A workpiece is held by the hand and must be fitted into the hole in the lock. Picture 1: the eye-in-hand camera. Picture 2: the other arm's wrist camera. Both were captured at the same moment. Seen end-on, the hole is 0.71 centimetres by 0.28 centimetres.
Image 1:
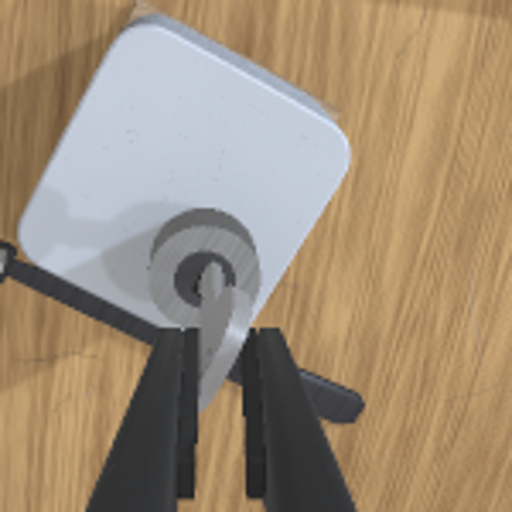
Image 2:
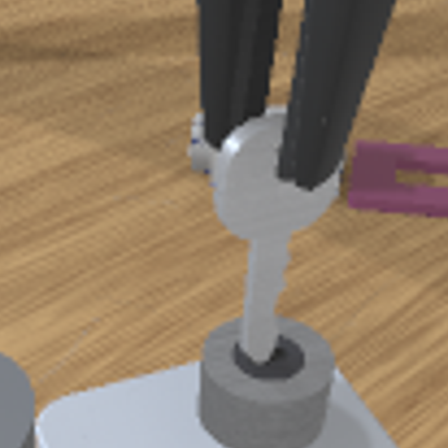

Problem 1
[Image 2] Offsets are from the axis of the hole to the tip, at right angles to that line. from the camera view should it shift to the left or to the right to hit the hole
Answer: to the right

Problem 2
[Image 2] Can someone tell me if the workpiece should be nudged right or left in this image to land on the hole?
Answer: It should be nudged right.

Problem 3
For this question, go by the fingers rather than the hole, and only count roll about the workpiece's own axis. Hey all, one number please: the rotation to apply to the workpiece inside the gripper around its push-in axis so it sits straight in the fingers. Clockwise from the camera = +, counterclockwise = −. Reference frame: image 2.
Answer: -27°

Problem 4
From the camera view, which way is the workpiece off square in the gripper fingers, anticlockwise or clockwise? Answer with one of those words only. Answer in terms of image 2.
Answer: clockwise

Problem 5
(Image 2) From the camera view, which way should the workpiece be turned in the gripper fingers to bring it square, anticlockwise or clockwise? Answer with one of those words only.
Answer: anticlockwise
